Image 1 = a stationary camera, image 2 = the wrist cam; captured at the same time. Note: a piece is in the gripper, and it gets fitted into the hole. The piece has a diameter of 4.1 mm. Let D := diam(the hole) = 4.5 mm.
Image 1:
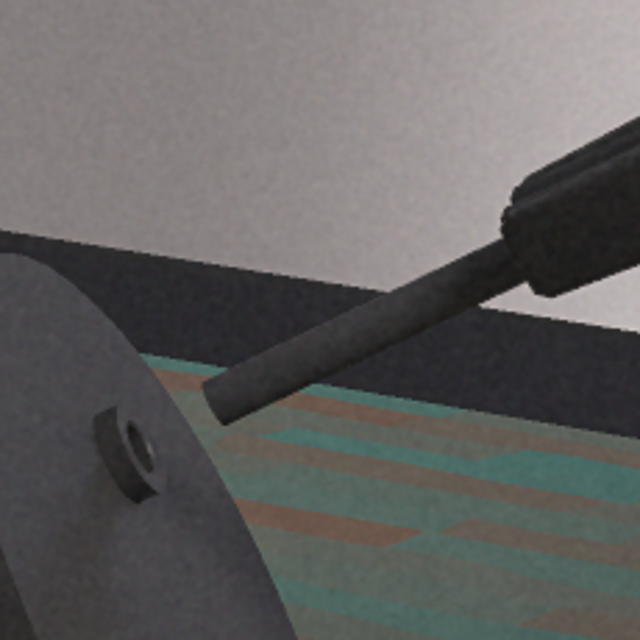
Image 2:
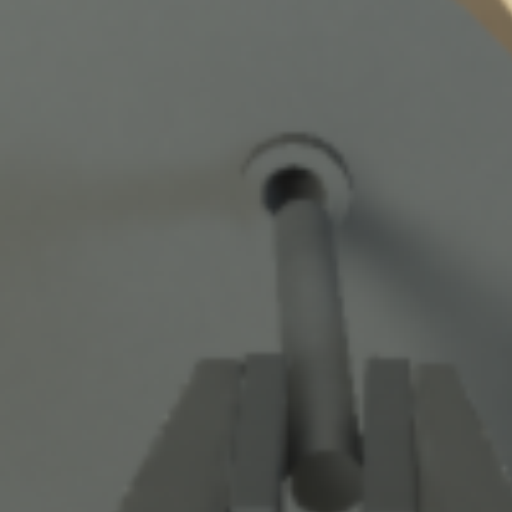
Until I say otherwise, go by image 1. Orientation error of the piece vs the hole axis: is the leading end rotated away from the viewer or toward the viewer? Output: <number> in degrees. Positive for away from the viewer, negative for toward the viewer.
-3
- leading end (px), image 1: (214, 403)
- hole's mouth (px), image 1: (141, 447)
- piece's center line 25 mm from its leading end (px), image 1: (484, 274)
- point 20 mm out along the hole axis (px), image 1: (353, 350)
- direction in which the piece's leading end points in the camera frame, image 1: [-0.82, 0.46, 0.34]
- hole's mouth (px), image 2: (293, 196)
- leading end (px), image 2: (302, 226)
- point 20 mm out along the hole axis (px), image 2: (284, 313)
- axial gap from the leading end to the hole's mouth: 7.1 mm
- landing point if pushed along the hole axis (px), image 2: (305, 189)
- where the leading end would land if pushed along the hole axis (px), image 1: (139, 438)
